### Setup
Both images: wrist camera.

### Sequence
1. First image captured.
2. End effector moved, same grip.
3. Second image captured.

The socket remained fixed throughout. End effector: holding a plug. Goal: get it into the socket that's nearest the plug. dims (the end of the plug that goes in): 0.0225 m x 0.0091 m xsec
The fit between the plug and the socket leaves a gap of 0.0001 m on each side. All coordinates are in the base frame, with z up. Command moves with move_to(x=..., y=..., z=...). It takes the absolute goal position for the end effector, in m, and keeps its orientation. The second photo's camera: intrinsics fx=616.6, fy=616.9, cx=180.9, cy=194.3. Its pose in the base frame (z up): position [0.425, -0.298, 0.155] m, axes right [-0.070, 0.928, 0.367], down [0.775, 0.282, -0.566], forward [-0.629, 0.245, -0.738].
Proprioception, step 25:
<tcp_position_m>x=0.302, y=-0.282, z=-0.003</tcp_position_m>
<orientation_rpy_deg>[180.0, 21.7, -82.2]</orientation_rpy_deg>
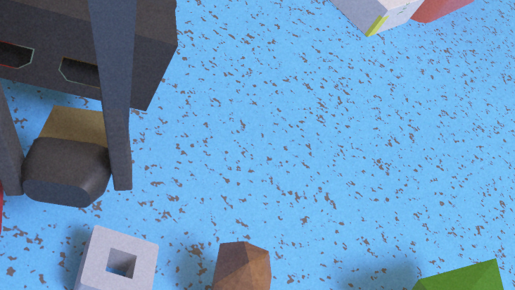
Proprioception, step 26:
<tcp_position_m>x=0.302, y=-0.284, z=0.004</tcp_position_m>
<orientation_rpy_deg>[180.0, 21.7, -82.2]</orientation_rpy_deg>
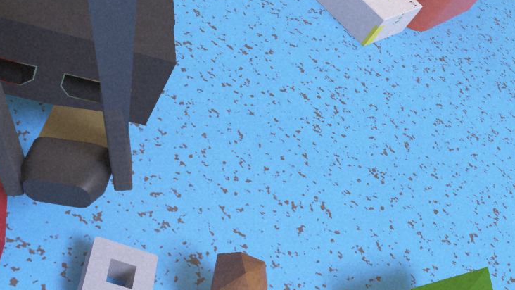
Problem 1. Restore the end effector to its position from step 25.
move_to(x=0.302, y=-0.282, z=-0.003)

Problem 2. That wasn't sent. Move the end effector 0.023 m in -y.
move_to(x=0.302, y=-0.307, z=0.004)
